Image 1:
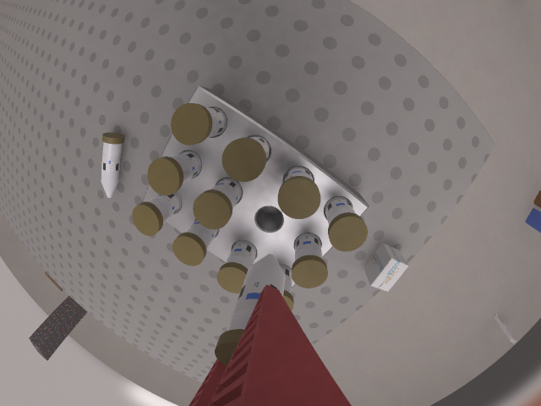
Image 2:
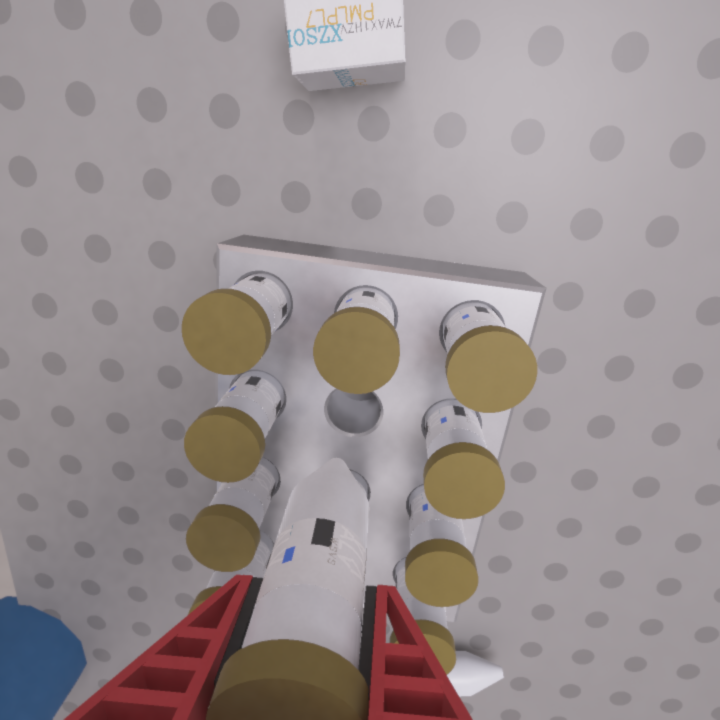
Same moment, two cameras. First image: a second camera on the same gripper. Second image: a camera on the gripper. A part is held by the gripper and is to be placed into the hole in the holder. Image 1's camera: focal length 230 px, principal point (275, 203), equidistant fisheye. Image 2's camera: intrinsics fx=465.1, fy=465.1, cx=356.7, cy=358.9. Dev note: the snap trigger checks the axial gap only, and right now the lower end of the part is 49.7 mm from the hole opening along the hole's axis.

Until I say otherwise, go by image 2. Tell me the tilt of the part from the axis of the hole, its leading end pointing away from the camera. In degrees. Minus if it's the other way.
-1

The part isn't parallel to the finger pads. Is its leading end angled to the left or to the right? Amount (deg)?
1° left

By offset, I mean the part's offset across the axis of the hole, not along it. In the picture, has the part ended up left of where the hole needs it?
Yes

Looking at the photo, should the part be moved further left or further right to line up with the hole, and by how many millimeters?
Further right, 1.7 mm

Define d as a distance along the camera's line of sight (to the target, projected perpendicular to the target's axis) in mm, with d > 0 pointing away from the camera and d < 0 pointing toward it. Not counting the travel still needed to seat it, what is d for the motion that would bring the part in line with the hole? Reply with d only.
6.8

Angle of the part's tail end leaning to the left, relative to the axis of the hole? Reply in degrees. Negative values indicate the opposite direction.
-1

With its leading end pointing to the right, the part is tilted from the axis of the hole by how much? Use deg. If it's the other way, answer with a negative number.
-1
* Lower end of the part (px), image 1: (270, 257)
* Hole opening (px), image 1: (269, 219)
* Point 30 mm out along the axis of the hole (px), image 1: (264, 237)
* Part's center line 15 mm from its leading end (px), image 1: (267, 272)
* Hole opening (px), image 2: (353, 411)
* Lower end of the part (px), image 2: (336, 465)
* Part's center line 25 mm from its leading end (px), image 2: (326, 522)
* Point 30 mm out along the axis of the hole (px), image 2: (345, 450)
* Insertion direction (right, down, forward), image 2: [0.09, -0.35, 0.93]
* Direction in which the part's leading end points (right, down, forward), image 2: [0.07, -0.37, 0.93]
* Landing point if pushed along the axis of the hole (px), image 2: (352, 395)
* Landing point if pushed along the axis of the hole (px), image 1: (276, 223)

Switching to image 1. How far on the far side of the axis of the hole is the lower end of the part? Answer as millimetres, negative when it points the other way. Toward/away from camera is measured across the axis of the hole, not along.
+1.6
